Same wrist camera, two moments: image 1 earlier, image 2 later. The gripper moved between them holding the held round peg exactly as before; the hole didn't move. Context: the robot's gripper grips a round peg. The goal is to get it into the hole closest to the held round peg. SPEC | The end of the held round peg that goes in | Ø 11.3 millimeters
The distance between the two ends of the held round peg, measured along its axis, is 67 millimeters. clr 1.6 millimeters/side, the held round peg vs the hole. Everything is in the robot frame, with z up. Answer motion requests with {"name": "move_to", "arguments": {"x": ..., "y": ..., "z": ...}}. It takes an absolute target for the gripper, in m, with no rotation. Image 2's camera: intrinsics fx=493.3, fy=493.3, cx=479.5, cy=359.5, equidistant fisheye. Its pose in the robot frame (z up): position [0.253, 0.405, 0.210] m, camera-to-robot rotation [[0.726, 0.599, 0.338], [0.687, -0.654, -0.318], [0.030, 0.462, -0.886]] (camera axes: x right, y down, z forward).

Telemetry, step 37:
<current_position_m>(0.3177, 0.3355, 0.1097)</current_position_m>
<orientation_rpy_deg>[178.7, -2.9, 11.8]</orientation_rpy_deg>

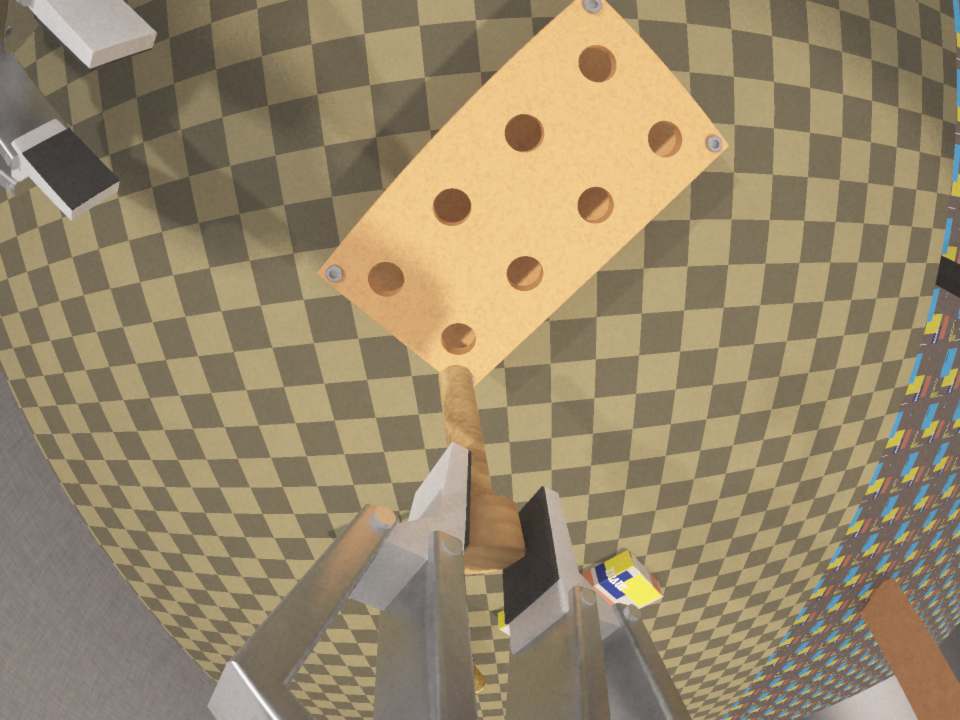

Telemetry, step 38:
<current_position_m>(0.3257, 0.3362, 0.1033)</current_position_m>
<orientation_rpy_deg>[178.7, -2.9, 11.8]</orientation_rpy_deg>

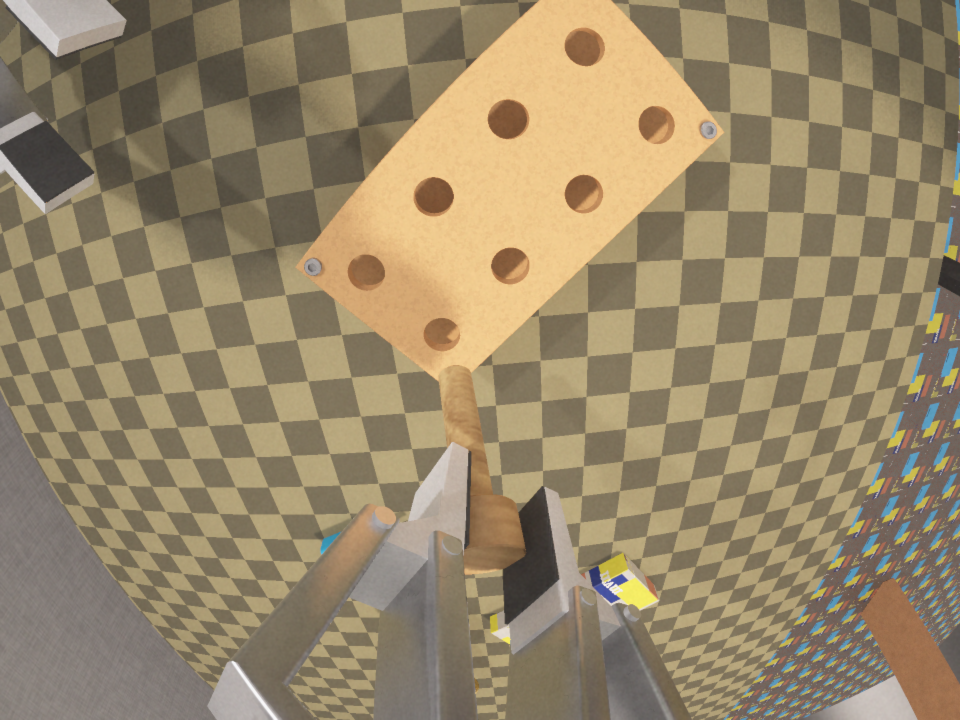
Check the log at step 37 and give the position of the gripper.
(0.3177, 0.3355, 0.1097)

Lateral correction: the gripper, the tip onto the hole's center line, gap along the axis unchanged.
{"name": "move_to", "arguments": {"x": 0.3208, "y": 0.3337, "z": 0.1033}}
